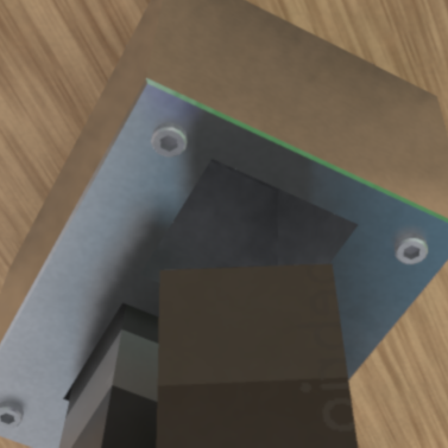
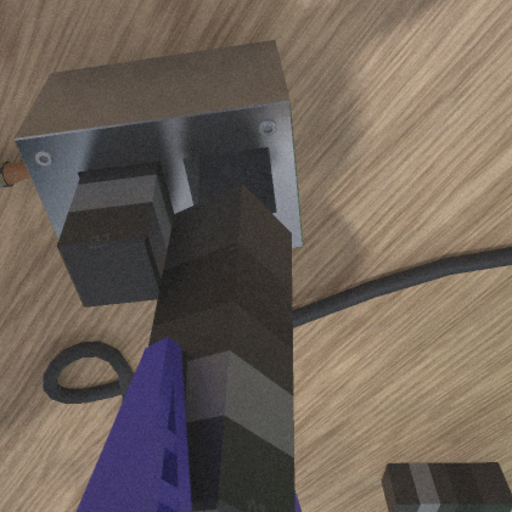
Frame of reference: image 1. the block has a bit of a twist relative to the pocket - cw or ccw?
ccw

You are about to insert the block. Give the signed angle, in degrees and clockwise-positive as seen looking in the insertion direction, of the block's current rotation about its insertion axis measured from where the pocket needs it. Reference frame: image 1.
-28°

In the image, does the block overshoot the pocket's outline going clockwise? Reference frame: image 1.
No.

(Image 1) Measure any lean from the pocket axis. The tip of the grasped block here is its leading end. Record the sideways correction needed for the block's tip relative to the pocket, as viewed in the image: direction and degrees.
Right, 4°

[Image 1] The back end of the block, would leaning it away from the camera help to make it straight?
No

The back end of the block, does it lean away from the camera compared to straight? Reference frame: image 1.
Yes
